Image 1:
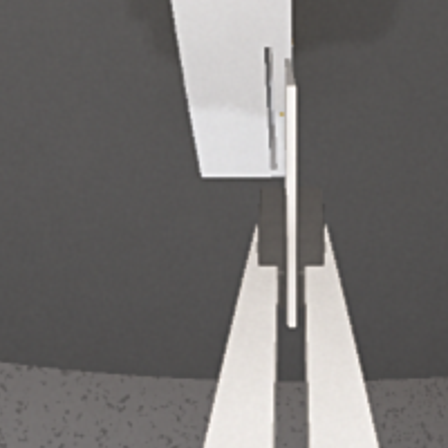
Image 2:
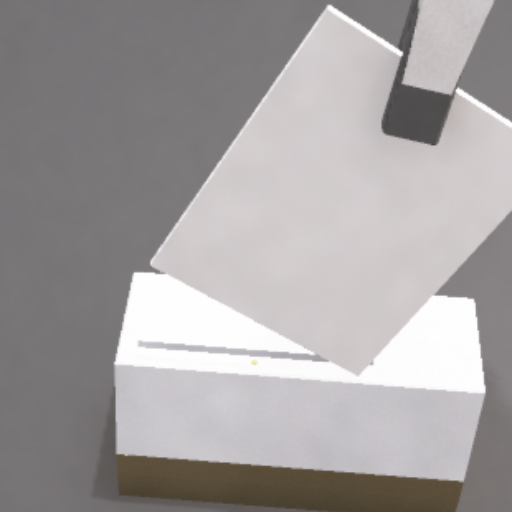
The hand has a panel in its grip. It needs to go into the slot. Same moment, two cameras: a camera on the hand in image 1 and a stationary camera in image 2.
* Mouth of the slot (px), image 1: x=271, y=114
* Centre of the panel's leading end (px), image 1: x=287, y=140
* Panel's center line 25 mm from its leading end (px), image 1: x=288, y=156
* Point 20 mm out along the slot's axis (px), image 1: x=270, y=145
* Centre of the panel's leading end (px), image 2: x=257, y=320
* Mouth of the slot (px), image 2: x=255, y=353
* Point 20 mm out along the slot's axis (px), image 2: x=259, y=296
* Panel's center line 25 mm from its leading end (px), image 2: x=307, y=258
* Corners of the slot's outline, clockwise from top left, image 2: x=137, y=340, x=373, y=358, x=373, y=366, x=136, y=347
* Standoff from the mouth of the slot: 16.8 mm
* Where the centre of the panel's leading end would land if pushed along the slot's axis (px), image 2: x=253, y=368
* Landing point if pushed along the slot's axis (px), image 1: x=287, y=113

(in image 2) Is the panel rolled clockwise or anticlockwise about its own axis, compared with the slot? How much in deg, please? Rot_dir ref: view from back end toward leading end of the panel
Clockwise, 1 deg

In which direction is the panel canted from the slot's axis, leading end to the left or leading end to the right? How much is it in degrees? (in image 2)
Left, 28 deg

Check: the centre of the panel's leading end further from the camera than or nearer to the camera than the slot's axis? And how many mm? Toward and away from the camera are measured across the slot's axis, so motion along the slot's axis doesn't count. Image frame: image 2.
Nearer, 7.1 mm

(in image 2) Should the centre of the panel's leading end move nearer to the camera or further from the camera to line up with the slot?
Further

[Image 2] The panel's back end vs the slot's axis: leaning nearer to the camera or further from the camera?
Nearer
